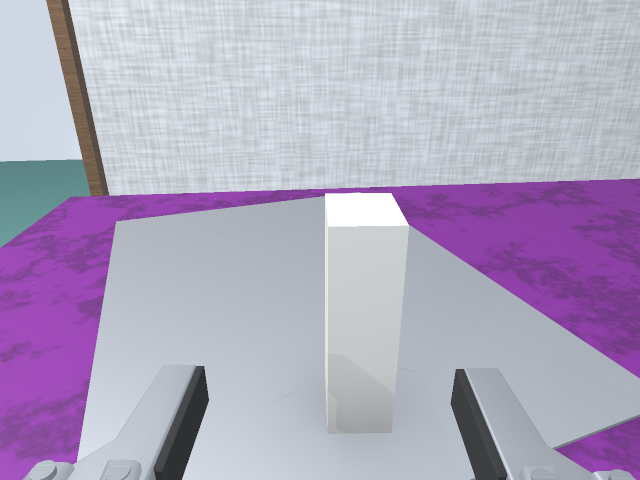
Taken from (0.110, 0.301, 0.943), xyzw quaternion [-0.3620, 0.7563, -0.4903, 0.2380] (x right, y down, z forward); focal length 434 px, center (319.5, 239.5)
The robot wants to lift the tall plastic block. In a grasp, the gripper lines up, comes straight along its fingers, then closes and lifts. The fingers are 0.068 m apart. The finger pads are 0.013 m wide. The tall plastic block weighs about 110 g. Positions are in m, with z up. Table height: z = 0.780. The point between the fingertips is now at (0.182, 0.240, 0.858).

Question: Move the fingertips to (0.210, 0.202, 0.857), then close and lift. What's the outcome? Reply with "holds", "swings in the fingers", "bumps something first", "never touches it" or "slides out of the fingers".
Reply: never touches it
